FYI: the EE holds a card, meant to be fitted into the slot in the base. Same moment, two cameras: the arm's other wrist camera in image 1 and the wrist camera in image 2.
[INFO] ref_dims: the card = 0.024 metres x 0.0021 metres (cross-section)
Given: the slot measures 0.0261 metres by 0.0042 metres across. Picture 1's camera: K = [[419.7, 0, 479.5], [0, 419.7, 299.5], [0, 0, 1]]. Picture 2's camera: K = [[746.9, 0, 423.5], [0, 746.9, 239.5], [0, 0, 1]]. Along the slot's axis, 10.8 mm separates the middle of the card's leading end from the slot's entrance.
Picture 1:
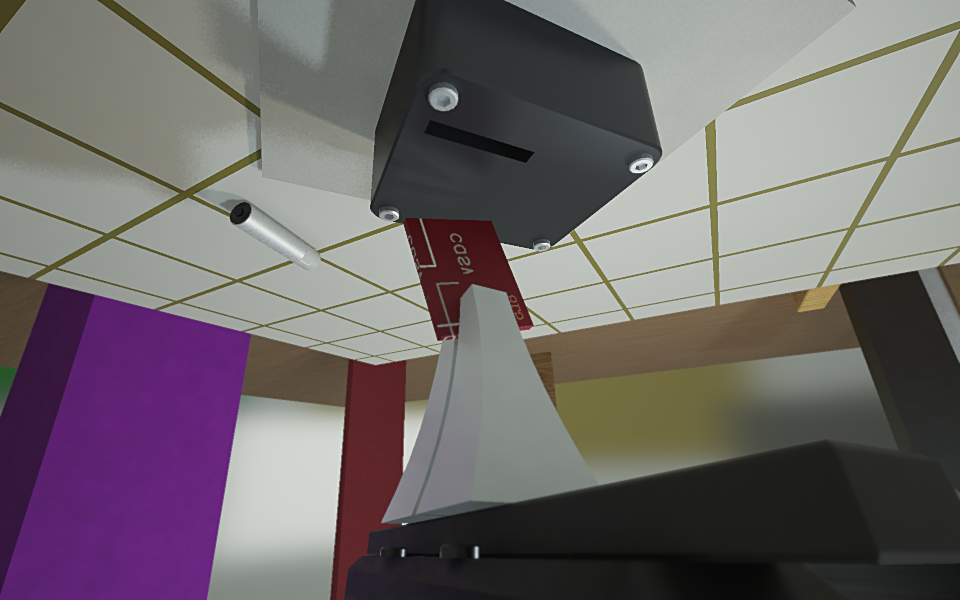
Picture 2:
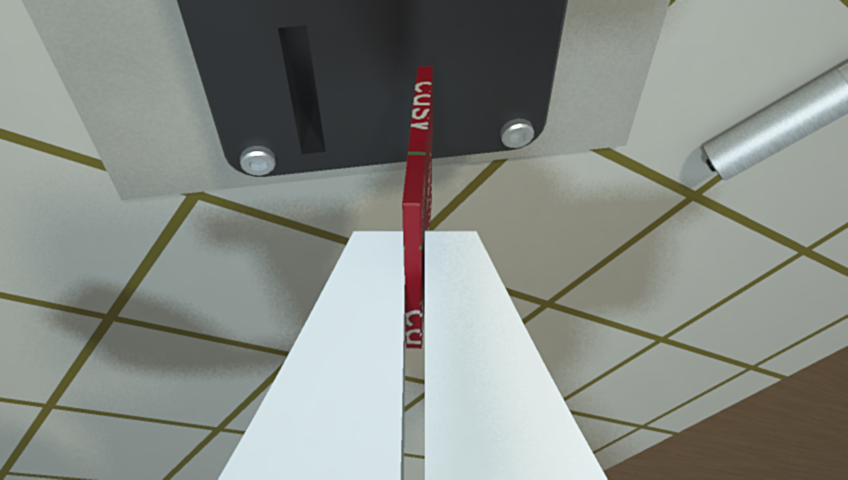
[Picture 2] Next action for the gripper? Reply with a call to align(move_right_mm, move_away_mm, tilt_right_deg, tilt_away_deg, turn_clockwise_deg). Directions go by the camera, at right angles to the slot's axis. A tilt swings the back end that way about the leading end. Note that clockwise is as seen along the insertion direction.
align(-17.7, -1.9, 10, 13, -1)
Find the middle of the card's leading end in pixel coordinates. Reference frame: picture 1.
[449, 221]
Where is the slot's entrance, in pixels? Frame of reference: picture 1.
[481, 143]
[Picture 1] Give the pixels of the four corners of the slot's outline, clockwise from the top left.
[430, 119], [534, 152], [525, 163], [424, 133]
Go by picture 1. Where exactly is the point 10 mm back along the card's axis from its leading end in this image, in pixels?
[460, 253]
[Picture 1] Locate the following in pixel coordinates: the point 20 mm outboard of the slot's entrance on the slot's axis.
[485, 218]
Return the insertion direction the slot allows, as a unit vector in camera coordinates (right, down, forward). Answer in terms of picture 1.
[-0.04, -0.93, 0.36]
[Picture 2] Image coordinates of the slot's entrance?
[303, 95]
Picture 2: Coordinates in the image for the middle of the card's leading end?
[425, 137]
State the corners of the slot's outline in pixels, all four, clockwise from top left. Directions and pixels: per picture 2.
[277, 27], [306, 25], [325, 151], [301, 154]
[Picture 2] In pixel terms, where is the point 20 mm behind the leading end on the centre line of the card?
[418, 220]
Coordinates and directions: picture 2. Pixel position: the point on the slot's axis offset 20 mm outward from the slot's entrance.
[310, 190]
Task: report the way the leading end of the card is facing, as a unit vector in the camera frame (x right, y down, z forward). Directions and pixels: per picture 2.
[0.05, -0.65, 0.76]
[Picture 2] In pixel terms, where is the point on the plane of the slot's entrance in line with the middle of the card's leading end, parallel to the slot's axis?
[415, 90]
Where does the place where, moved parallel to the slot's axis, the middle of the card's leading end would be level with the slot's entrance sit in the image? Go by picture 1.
[448, 186]
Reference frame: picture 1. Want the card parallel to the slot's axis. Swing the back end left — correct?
yes
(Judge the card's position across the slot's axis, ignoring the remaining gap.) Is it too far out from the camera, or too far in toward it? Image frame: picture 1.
Too far out from the camera, 15.8 mm.
